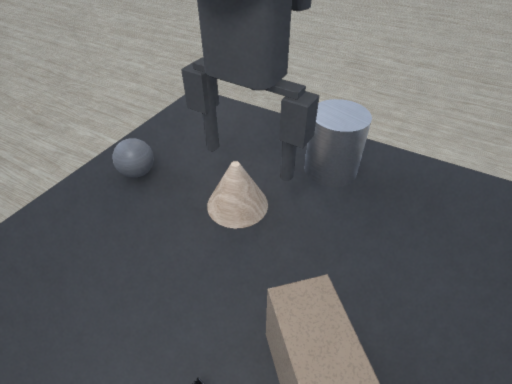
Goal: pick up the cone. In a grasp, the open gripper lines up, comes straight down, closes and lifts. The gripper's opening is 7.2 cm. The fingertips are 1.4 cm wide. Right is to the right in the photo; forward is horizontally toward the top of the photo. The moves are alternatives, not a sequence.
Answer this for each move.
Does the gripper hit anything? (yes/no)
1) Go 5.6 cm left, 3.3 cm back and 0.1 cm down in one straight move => no
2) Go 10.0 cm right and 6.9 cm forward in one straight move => yes
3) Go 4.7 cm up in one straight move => no
